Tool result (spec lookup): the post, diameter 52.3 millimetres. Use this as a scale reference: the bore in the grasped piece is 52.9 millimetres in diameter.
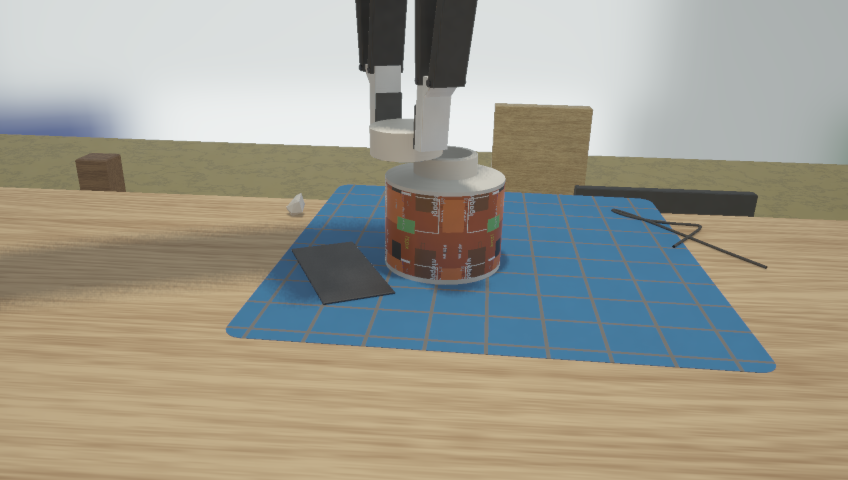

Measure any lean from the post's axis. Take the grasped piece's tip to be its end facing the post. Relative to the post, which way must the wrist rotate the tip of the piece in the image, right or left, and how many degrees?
Left, 2 degrees
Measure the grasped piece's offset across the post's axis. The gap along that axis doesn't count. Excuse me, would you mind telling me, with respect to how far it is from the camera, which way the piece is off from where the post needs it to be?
Too near the camera
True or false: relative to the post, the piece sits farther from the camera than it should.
False
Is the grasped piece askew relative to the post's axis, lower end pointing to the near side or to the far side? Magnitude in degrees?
far side, 1°
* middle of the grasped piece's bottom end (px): [406, 153]
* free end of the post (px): [445, 152]
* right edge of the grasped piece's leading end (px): [442, 152]
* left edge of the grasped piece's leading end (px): [370, 153]
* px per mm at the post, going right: 1.2
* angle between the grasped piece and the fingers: 3°
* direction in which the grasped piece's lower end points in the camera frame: [0.00, 0.93, 0.38]
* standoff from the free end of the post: 3 mm
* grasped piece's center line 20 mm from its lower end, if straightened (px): [406, 127]
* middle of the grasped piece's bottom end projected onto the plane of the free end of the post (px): [406, 157]
